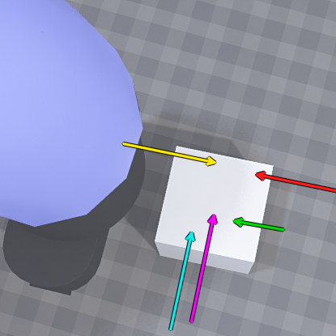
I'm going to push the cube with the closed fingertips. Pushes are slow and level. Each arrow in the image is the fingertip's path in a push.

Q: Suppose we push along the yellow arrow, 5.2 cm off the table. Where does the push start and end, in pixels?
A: From [123, 143] to [214, 162]

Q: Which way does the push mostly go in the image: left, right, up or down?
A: right

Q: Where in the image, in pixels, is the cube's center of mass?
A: [213, 212]

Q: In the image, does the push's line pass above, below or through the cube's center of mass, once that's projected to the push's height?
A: Above it

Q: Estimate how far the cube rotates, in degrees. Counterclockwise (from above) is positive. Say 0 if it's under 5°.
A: -27
